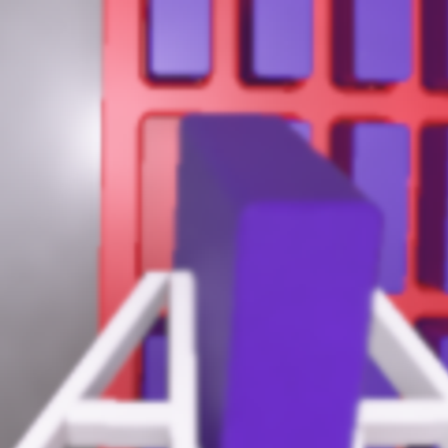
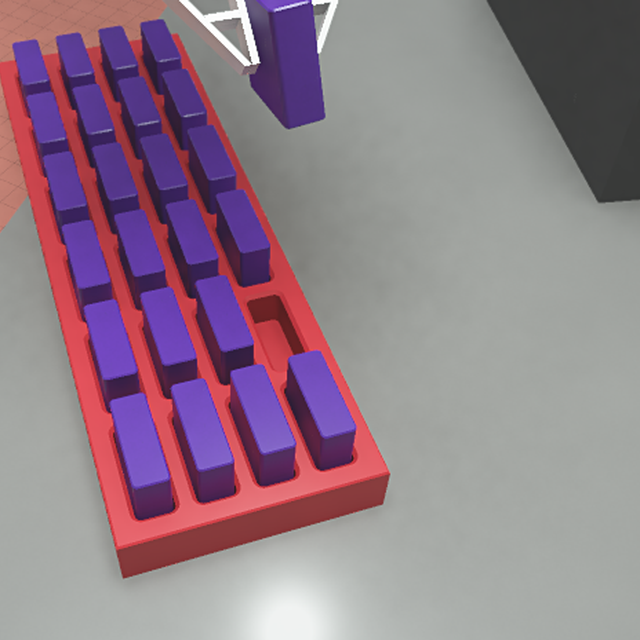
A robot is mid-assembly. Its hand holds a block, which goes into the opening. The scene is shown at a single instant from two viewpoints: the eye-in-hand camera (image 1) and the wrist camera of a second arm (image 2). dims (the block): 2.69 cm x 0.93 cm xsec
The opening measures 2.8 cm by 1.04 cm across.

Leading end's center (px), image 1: x=223, y=261
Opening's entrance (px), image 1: x=173, y=201
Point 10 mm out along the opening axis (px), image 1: x=177, y=205
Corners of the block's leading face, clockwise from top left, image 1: x=177, y=110, x=286, y=112, x=263, y=395, x=164, y=398
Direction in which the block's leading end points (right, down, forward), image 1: [-0.08, -0.32, 0.94]
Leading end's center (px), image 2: x=286, y=102
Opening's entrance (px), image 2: x=277, y=329
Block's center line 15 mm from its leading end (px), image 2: x=277, y=36
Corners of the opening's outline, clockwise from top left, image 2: x=245, y=298, x=278, y=291, x=311, y=361, x=275, y=370
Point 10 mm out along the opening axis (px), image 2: x=278, y=306
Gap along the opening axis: 77.9 mm
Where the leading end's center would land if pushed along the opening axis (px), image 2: x=275, y=328
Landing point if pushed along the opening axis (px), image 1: x=175, y=203
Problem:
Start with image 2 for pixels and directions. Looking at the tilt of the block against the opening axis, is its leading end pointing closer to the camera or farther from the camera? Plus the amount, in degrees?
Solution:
11° closer
